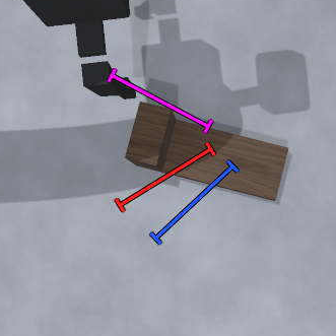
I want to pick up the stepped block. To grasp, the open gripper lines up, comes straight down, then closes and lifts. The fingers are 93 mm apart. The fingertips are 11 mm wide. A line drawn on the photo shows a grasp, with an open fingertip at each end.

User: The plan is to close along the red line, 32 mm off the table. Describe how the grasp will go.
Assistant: The fingers miss it, and close on air.
